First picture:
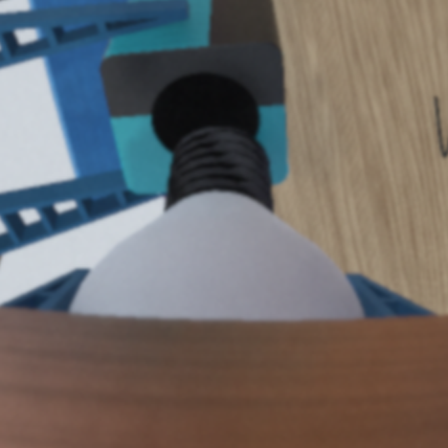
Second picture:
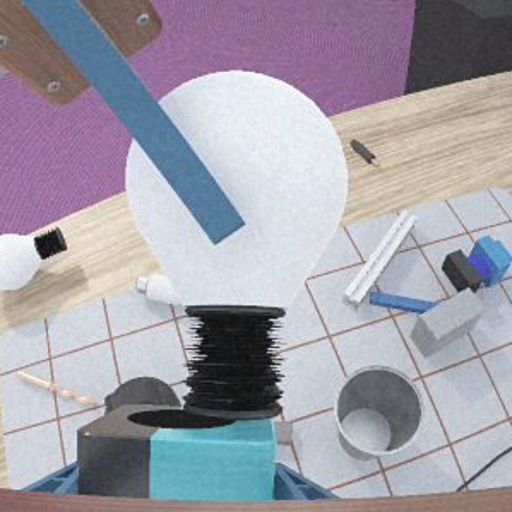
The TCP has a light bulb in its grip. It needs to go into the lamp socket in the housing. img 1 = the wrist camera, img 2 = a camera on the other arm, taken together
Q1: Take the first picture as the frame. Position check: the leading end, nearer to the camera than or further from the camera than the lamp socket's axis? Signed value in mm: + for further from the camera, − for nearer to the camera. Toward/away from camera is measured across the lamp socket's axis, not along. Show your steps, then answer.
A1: The first picture: leading end at (220, 164), lamp socket at (205, 120)
The second picture: leading end at (232, 411), lamp socket at (181, 418)
Let g be the gap along the axis, d the offset away from the first picture's camera, and s the offset to the right in the first picture
s ≈ 4.1 mm
In the first picture it looks 10.9 mm out along the axis: 0.56 g + 0.83 d - 0.02 s = 10.9
In the second picture it looks 1.8 mm out along the axis: 0.98 g - 0.05 d + 0.17 s = 1.8
Solving: g = 1.7 mm, d = 12.1 mm
So: 12.1
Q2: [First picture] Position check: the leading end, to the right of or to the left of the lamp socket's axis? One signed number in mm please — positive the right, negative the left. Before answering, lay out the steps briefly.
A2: Leading end at (220, 164), lamp socket at (205, 120)
Gap along the axis ≈ 1.8 mm
Pushed straight in, it lands at (220, 160)
Its miss has a component of 16.1 px to the right
Scale that way ≈ 3.97 px/mm
Offset = 16.1 / 3.97 = 4.1 mm
So: 4.1
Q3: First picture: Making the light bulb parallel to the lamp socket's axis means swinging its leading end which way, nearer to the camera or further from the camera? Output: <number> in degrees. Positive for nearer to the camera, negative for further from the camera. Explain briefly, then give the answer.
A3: If it were straight, the light bulb would be seen about 38° from end-on
It's seen about 38° from end-on
Its rear end leans 38 - 38 = 0°
So: 0
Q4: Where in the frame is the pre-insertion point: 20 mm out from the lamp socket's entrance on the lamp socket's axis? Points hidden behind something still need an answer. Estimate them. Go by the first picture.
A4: (202, 171)
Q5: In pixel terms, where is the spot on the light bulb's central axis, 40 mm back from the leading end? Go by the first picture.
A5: (217, 284)
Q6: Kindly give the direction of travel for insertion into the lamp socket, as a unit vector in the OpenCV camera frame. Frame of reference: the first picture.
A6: [0.02, -0.56, 0.83]
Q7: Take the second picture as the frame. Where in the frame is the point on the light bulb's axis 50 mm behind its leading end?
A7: (236, 213)
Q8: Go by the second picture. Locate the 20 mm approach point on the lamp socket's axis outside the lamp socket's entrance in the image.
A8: (183, 338)
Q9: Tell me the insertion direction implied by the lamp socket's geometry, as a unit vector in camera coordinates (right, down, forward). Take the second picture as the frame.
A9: [-0.02, 1.00, 0.04]
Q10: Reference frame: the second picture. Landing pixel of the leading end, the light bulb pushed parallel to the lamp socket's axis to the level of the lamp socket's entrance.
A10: (232, 418)
